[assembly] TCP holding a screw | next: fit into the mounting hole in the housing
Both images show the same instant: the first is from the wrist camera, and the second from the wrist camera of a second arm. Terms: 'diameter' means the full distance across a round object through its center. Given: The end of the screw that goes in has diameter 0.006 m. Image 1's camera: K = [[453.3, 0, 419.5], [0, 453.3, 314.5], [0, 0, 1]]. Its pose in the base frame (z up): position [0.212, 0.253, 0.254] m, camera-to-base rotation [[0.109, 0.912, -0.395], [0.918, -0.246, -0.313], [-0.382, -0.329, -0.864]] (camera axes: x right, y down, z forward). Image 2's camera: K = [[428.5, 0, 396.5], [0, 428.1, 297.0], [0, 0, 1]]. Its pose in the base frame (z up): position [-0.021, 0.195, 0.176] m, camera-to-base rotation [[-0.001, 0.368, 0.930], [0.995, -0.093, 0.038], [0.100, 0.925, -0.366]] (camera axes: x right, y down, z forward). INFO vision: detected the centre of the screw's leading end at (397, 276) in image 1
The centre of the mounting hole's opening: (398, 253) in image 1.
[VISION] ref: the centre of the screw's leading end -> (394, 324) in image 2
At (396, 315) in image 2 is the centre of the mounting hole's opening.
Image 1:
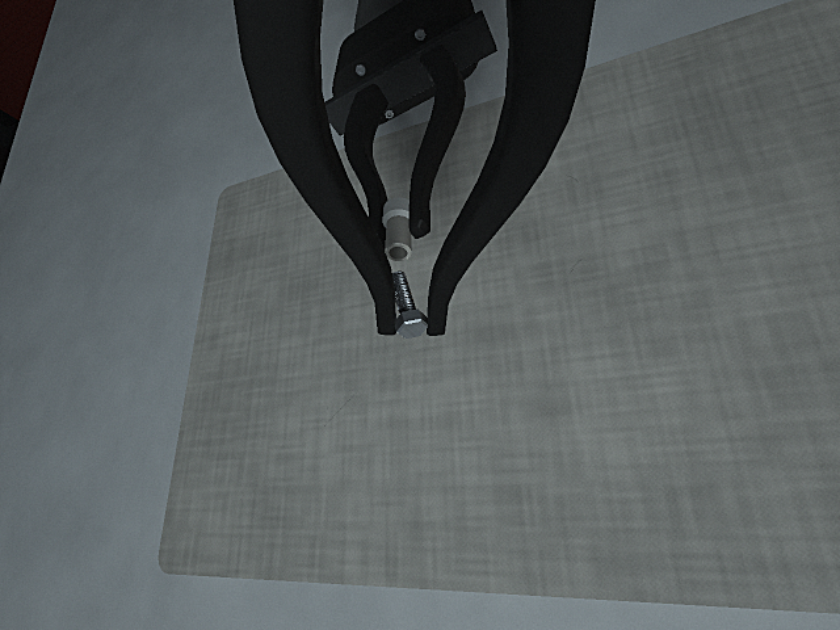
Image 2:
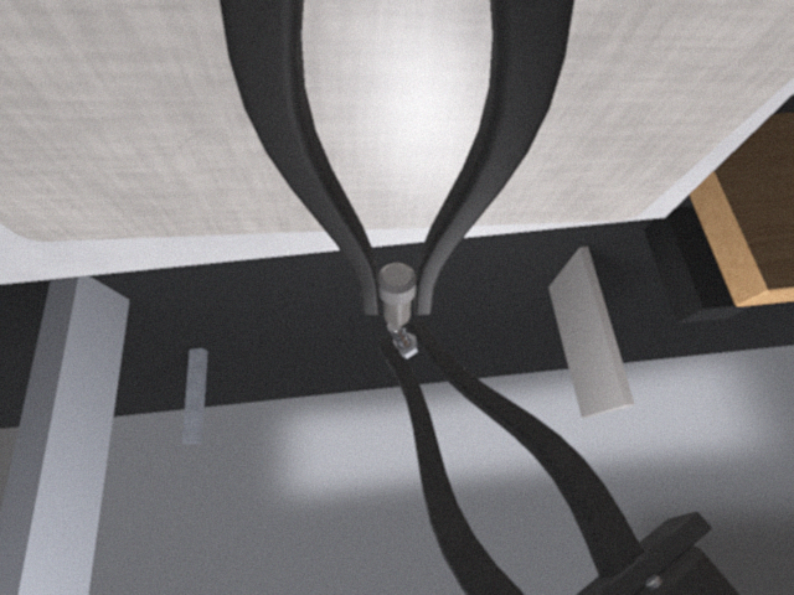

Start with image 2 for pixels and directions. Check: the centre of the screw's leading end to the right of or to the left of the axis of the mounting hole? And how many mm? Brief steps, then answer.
Tip at (394, 324), mounting hole at (396, 315)
Gap along the axis ≈ 9.3 mm
Pushed straight in, it lands at (394, 311)
Its miss has a component of 2.5 px to the left
Scale that way ≈ 2.73 px/mm
Offset = 2.5 / 2.73 = 0.9 mm
Answer: left, 0.9 mm
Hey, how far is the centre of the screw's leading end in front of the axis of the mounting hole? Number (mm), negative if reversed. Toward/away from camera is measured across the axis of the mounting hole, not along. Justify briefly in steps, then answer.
Image 2: tip at (394, 324), mounting hole at (396, 315)
Image 1: tip at (397, 276), mounting hole at (398, 253)
Let g be the gap along the axis, d the offset away from image 2's camera, and s the offset to the right in image 2
s ≈ -0.9 mm
In image 2 it looks 3.8 mm out along the axis: 0.53 g - 0.85 d = 3.8
In image 1 it looks 8.0 mm out along the axis: 0.74 g + 0.57 d - 0.36 s = 8.0
Solving: g = 9.3 mm, d = 1.3 mm
Answer: -1.3
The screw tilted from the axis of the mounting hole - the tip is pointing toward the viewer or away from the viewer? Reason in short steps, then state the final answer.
Tip at (394, 324)
20 mm back along its center line: (405, 344)
If it were straight, that would be at (394, 349)
The difference has a component of 4.2 px away from the viewer
At about 2.09 px/mm, that's 4.2 / 2.09 = 2.0 mm
Its back end leans asin(2.0 / 20) = 6° that way, so its tip points toward the viewer
Answer: toward
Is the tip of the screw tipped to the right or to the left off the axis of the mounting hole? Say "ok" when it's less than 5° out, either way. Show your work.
Tip at (394, 324)
20 mm back along its center line: (405, 344)
If it were straight, that would be at (394, 349)
The difference has a component of 10.5 px to the right
At about 2.36 px/mm, that's 10.5 / 2.36 = 4.4 mm
Its back end leans asin(4.4 / 20) = 13° that way, so its tip points to the left
Answer: left
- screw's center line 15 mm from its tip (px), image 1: (407, 310)
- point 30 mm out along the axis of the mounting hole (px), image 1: (395, 323)
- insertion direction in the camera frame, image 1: [0.00, -0.82, 0.57]
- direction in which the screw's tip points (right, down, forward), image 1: [-0.24, -0.78, 0.57]
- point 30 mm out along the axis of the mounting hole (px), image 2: (396, 353)
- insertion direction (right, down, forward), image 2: [0.00, -0.57, -0.82]
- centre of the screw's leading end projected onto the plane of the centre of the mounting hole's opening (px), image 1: (398, 256)
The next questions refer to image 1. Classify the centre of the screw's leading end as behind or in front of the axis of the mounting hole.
behind
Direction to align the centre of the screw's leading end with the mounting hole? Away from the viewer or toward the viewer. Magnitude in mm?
toward, 1.7 mm
